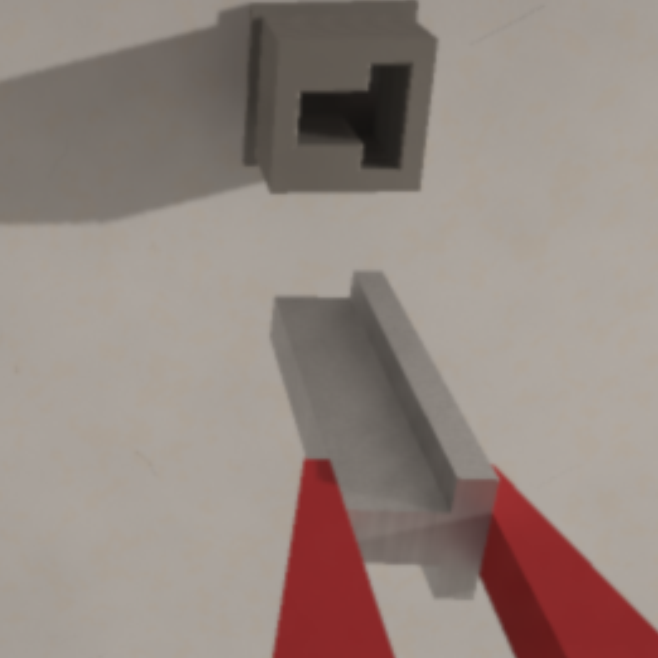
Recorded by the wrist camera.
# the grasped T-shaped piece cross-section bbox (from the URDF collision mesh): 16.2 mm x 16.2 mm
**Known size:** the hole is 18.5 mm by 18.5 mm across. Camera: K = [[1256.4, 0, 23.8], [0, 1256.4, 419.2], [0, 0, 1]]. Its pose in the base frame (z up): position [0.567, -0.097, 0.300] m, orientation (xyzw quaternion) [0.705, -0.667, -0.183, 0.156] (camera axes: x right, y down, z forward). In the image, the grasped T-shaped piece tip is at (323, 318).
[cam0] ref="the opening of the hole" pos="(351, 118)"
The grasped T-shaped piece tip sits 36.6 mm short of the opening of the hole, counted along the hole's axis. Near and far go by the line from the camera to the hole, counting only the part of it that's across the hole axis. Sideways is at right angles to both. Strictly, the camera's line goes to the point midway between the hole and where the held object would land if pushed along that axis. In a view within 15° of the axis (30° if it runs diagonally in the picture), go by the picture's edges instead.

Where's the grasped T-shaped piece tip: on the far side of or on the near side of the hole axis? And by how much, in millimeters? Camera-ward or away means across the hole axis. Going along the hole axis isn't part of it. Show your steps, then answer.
Leading end at (323, 318), hole at (351, 118)
Gap along the axis ≈ 36.6 mm
Pushed straight in, it lands at (291, 239)
Its miss has a component of 76.8 px to the far side
Scale that way ≈ 5.25 px/mm
Offset = 76.8 / 5.25 = 14.6 mm
=> far side, 14.6 mm
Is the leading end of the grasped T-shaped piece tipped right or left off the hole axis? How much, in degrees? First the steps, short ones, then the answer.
Leading end at (323, 318)
50 mm back along its center line: (388, 477)
If it were straight, that would be at (388, 477)
The difference has a component of 0.0 px right
At about 8.35 px/mm, that's 0.0 / 8.35 = 0.0 mm
Its tail end leans asin(0.0 / 50) = 0° that way
=> 0 deg
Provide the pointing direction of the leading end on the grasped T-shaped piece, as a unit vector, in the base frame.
[0.00, 0.00, -1.00]
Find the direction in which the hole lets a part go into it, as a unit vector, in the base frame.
[0.00, 0.00, -1.00]
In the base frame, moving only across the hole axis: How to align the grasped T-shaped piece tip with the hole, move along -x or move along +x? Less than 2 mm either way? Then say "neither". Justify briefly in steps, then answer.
Move right ≈ 18.9 mm, along [0.57, -0.82, 0.00]
Move to the far side ≈ -14.6 mm, along [-0.82, -0.57, 0.00]
x: 18.9 × 0.57 + -14.6 × -0.82 = 22.7 mm
=> +x
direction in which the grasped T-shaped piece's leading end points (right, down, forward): [0.05, -0.46, 0.88]
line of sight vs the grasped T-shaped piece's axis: 25 deg
